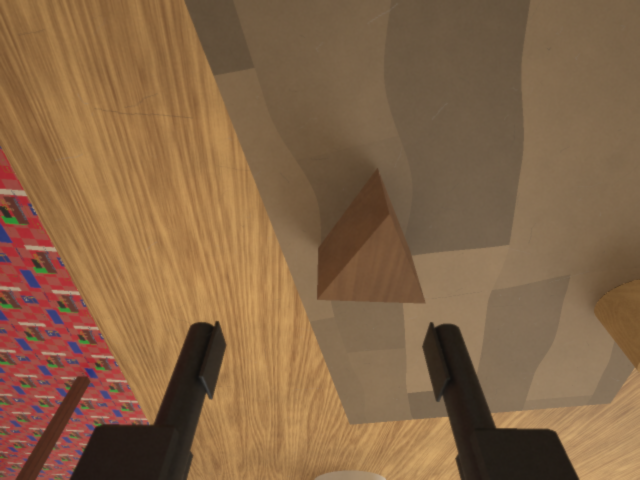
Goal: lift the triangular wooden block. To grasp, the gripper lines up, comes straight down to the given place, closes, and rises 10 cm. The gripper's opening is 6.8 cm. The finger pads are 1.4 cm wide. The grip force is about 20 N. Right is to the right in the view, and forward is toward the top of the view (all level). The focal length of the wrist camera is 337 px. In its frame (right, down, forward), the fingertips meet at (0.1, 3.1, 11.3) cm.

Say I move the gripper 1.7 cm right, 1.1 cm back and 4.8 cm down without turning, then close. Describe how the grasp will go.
It's held firmly, and lifts cleanly.

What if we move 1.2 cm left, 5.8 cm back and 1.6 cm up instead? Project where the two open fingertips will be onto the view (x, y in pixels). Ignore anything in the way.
(211, 450) and (377, 452)

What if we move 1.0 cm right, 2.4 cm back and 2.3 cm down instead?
(268, 321) and (424, 322)

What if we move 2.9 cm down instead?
(239, 272) and (409, 273)
